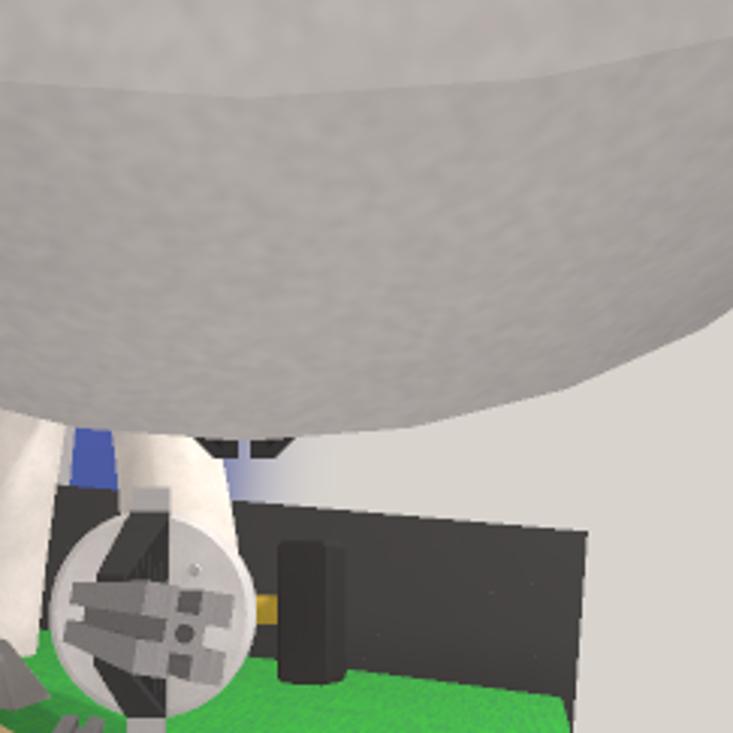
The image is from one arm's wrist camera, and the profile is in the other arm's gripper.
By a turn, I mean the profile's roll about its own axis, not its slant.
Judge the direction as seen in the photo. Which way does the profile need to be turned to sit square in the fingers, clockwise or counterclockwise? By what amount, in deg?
9° counterclockwise
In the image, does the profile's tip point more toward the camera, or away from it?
Toward
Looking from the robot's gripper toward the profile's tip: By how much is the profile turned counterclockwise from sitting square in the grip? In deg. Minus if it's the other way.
9
